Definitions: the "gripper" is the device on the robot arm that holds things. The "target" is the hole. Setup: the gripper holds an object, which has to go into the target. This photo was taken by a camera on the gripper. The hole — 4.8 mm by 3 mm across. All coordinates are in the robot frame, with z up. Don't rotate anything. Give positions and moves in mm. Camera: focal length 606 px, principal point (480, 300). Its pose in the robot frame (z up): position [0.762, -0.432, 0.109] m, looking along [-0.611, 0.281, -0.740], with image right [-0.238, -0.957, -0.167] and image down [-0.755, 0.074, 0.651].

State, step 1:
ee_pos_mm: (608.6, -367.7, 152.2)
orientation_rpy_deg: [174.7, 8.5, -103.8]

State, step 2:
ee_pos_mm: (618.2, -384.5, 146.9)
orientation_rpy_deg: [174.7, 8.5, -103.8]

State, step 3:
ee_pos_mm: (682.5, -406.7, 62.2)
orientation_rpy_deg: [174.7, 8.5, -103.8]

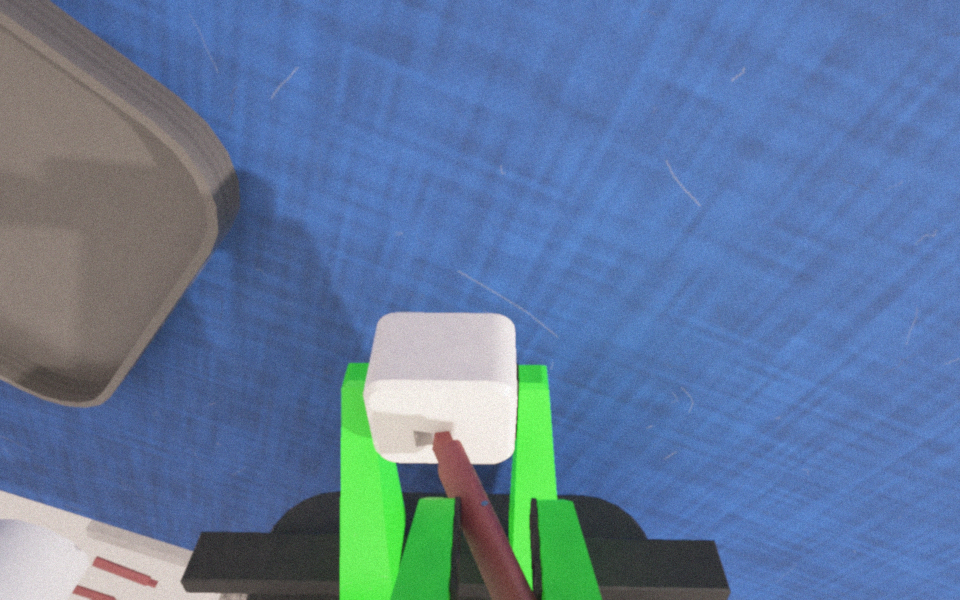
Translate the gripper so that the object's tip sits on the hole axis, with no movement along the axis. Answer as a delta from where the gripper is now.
(-0.7, 3.2, 0.4)
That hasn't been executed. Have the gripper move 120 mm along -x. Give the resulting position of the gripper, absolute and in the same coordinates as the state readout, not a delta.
(562.5, -406.7, 62.2)
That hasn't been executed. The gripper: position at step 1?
(608.6, -367.7, 152.2)
